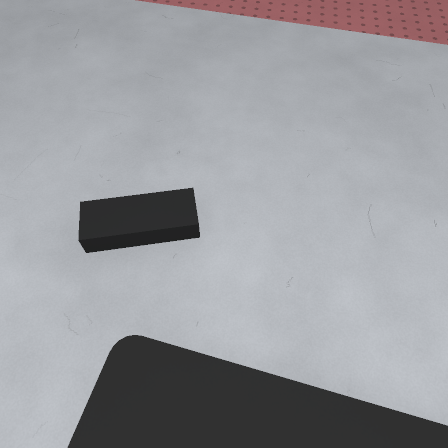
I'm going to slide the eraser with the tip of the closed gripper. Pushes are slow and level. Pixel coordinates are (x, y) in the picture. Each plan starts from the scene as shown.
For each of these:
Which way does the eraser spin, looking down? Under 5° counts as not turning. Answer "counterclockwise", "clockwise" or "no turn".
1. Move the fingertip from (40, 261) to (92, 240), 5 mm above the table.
no turn
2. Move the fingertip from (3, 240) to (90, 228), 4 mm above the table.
no turn
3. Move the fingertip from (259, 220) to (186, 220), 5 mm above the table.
no turn
